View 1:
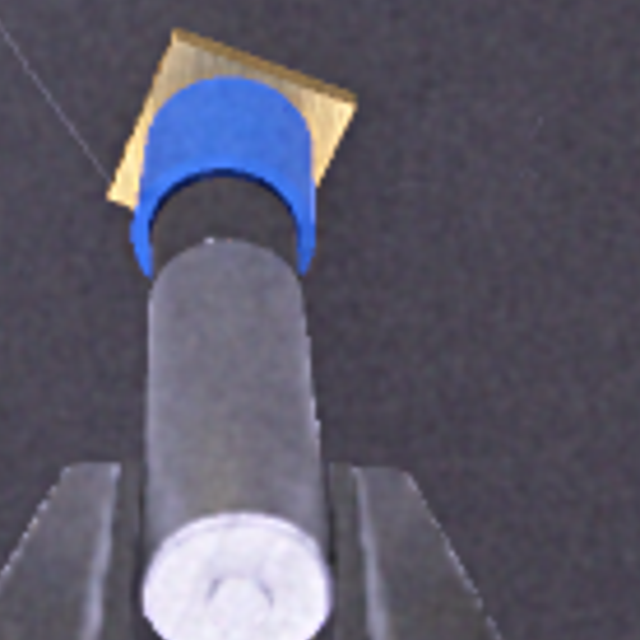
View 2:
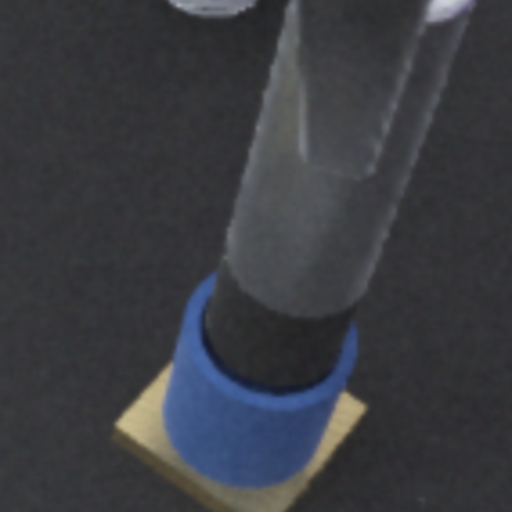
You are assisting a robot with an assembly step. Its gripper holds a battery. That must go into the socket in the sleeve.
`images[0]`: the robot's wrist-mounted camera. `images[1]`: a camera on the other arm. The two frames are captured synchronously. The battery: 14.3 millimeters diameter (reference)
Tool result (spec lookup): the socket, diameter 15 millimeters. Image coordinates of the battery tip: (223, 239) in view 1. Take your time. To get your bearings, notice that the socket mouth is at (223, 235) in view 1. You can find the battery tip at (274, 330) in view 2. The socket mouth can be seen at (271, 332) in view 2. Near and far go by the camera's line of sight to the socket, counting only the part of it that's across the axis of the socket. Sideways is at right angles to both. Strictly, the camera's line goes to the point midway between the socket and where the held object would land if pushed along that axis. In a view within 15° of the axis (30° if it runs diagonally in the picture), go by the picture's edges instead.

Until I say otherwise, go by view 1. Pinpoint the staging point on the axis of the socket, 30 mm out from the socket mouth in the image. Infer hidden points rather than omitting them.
(211, 421)
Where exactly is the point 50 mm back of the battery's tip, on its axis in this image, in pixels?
(238, 595)
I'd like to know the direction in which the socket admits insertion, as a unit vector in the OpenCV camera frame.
[0.04, -0.45, 0.89]
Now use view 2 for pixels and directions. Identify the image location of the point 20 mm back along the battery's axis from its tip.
(316, 202)
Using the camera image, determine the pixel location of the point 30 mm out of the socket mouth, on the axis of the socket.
(333, 145)
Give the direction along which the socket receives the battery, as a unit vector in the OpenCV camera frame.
[-0.03, 0.54, 0.84]
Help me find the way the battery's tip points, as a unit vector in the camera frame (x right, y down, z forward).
[-0.05, 0.58, 0.81]
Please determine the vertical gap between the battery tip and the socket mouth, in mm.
0.5 mm
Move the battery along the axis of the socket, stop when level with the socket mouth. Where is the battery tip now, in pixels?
(273, 333)
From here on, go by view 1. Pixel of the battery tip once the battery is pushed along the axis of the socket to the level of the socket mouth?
(223, 236)
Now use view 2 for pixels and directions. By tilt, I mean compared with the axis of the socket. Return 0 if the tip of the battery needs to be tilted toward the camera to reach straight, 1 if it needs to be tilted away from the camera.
1
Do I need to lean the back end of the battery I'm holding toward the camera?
Yes.
